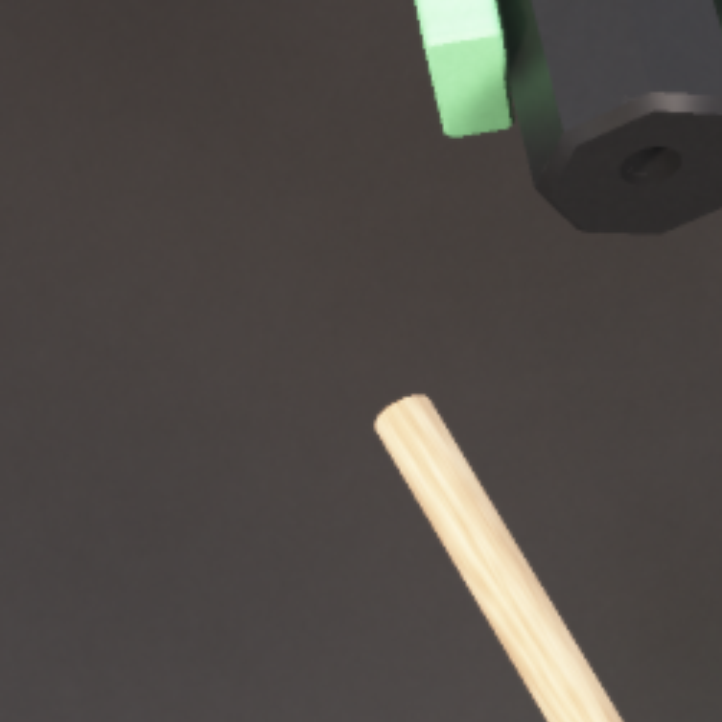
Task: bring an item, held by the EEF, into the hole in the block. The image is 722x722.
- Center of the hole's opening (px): (650, 166)
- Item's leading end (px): (402, 414)
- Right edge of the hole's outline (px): (681, 159)
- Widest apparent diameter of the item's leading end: 61 px
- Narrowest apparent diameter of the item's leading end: 28 px
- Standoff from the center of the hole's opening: 19.9 mm
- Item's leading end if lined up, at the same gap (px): (696, 342)
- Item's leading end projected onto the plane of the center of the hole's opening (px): (365, 235)
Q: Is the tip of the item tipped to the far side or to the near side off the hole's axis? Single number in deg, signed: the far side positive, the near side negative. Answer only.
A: -1
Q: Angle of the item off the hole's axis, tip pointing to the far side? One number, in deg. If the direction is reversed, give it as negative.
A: -1
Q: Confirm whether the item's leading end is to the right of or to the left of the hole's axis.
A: Left
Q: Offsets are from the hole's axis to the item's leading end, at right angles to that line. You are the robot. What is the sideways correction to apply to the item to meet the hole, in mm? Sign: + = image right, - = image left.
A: +28.9 mm
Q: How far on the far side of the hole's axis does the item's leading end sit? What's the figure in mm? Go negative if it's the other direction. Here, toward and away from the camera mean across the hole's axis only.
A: 1.5
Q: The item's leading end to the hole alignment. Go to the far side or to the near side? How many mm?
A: Near side, 1.5 mm
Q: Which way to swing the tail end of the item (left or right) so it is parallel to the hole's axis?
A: Left
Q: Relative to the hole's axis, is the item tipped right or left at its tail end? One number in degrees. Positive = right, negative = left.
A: 17
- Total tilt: 17°
